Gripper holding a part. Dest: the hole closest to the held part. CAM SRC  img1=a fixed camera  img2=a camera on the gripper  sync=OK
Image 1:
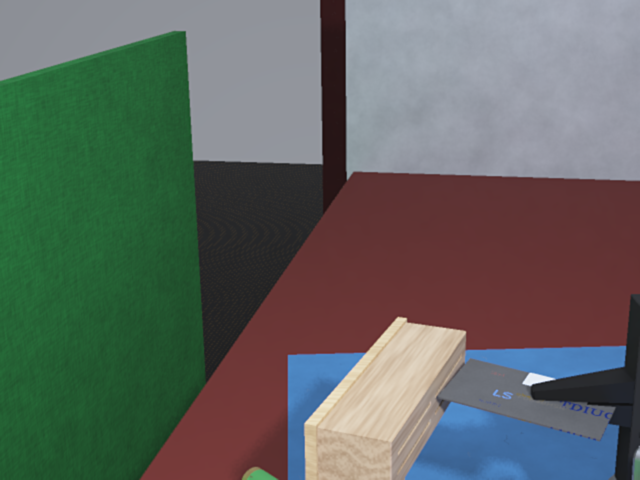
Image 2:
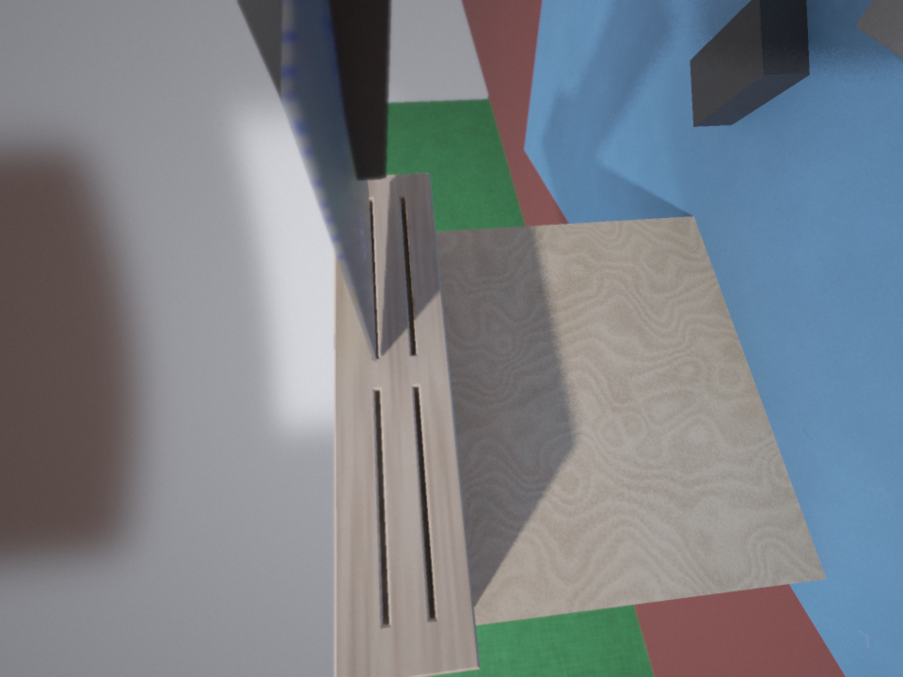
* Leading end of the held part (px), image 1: (454, 377)
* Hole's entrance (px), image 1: (449, 374)
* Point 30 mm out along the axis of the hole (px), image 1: (502, 383)
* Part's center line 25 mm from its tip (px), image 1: (497, 388)
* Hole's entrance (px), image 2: (372, 271)
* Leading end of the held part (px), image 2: (371, 272)
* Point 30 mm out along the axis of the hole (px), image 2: (354, 207)
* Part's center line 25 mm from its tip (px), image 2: (362, 225)
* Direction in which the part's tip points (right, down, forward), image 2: [-0.11, 0.28, 0.96]
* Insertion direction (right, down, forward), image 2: [-0.04, 0.35, 0.94]
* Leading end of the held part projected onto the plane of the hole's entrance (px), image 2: (372, 277)
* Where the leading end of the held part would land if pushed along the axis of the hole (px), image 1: (448, 376)

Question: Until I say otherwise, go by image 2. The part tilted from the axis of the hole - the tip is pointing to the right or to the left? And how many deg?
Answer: Left, 2°

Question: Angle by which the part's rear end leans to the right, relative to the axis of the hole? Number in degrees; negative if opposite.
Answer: 2

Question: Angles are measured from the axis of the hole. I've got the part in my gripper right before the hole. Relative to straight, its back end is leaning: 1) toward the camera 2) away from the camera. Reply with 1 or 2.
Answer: 1

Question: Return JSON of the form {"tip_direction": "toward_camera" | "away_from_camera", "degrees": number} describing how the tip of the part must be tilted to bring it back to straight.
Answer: {"tip_direction": "toward_camera", "degrees": 5}

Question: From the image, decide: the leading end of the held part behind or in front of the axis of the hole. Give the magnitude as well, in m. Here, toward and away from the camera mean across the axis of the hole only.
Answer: In front, 0.002 m

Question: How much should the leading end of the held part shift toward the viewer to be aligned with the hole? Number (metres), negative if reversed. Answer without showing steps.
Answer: -0.002

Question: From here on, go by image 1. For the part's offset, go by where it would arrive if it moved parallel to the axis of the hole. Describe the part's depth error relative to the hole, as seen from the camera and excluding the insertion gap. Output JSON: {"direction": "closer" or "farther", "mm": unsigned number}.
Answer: {"direction": "closer", "mm": 2}

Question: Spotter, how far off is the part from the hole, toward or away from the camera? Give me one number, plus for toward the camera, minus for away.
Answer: +2 mm

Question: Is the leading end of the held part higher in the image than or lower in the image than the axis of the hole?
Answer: Lower

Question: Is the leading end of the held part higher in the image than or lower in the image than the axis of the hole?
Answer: Lower
